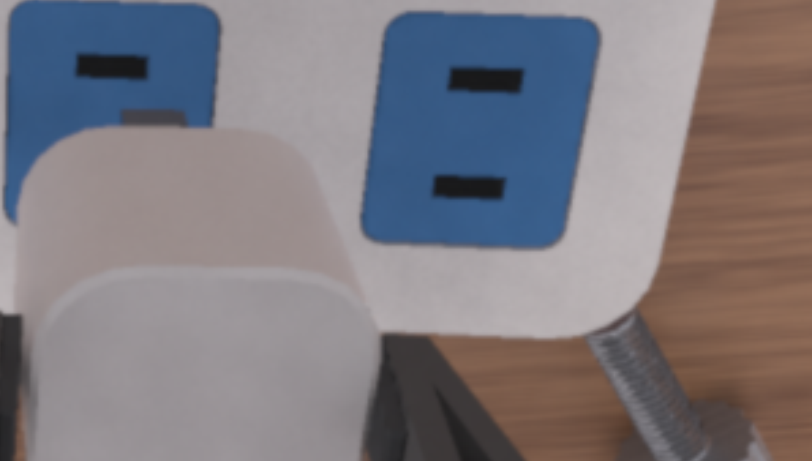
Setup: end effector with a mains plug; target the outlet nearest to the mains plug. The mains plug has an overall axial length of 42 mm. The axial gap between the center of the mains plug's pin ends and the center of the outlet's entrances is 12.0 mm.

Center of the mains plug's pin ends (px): (146, 171)
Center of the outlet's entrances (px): (109, 120)
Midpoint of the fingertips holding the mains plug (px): (188, 351)
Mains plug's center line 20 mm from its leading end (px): (169, 273)
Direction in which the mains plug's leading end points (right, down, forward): [-0.01, -0.46, 0.89]
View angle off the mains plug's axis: 29 degrees
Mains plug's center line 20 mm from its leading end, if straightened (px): (152, 272)
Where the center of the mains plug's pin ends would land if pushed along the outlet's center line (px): (143, 119)
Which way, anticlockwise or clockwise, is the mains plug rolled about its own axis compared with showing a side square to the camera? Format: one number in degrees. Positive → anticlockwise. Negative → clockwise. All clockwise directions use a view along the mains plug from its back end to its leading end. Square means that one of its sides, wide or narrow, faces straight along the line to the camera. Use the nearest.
-16
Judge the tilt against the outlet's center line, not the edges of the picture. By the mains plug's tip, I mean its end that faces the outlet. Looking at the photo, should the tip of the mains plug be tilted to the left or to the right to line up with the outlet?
To the right.
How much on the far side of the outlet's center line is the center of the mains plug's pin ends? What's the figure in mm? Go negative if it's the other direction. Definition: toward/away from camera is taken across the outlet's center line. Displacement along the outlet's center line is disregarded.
0.0
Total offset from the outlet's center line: 3.7 mm
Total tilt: 5 degrees
